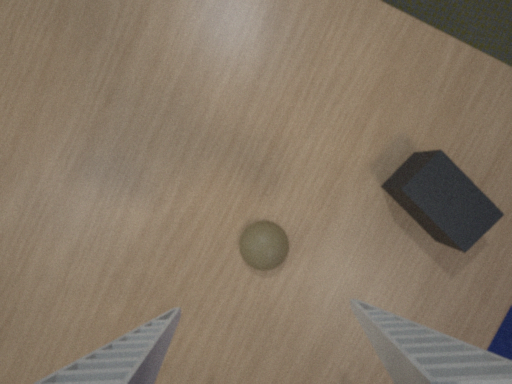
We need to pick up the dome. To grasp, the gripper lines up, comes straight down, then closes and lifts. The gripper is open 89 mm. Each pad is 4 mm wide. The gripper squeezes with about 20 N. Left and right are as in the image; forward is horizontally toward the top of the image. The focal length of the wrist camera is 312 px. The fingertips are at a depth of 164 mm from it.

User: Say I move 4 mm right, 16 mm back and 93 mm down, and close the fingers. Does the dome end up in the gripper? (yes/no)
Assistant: no

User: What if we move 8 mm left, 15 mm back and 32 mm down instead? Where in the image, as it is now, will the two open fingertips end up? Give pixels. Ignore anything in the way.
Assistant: (180, 311) and (321, 305)

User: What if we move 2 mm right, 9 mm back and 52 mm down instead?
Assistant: (202, 289) and (330, 283)

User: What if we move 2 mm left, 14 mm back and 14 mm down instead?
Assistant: (184, 324) and (339, 316)

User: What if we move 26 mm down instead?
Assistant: (190, 292) and (337, 285)

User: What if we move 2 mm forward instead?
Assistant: (180, 308) and (350, 300)

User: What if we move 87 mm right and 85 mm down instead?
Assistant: (315, 263) and (426, 257)

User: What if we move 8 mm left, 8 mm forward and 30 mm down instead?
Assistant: (179, 276) and (322, 270)

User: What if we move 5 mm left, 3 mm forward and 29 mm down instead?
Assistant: (184, 285) and (327, 278)
